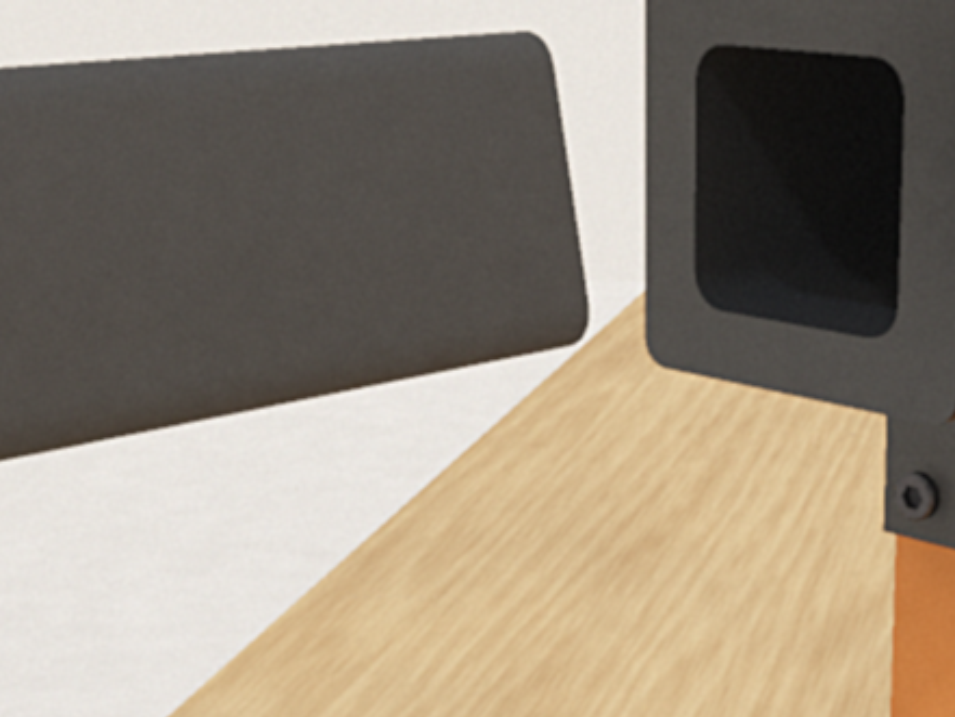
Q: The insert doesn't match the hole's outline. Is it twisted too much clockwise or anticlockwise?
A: anticlockwise
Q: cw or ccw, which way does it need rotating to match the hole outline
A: cw
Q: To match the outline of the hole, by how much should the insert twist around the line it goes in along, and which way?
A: Clockwise, 11.5°.
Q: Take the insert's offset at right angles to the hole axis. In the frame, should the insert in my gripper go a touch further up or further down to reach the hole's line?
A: down
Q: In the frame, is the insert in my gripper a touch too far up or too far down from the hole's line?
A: up
